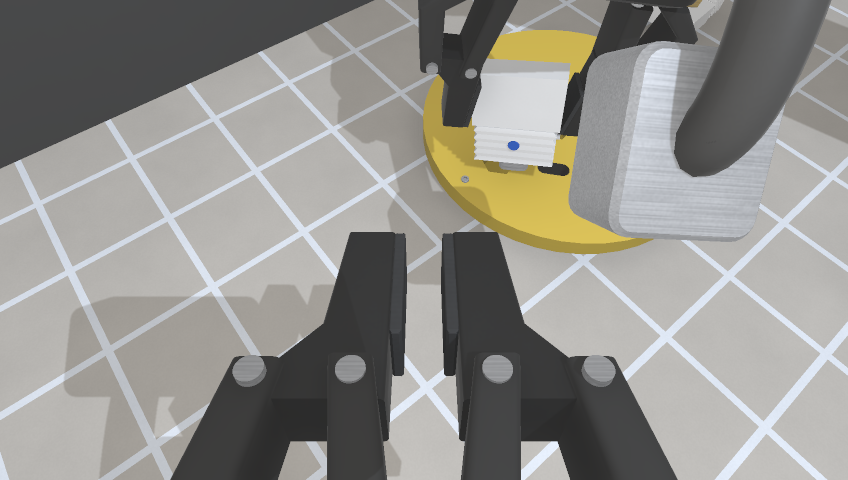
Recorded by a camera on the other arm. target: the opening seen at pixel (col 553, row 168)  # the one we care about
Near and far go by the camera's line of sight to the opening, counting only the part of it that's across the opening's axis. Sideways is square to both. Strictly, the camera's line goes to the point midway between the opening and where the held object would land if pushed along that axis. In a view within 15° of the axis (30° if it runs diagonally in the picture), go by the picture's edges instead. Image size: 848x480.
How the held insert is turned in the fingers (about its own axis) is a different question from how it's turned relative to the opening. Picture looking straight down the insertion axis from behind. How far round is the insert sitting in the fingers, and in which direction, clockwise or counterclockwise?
18° clockwise
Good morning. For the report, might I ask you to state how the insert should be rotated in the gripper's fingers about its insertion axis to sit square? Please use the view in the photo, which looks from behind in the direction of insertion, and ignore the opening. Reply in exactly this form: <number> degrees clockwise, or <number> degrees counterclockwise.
18 degrees counterclockwise
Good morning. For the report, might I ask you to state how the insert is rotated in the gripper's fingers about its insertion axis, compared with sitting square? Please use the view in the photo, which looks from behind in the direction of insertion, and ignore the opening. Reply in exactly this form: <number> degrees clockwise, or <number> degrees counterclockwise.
18 degrees clockwise
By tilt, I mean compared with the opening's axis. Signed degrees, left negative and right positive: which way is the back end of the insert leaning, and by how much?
-8°
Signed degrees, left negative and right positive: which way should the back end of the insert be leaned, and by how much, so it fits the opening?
+8°
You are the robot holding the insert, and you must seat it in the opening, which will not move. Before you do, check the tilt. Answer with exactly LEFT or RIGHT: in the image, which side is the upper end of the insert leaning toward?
LEFT
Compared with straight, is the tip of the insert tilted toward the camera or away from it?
The tip is tilted 6° toward the camera.
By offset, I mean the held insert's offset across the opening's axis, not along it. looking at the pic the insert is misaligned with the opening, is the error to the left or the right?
to the left
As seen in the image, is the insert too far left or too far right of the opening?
Too far left
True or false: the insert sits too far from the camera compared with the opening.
False
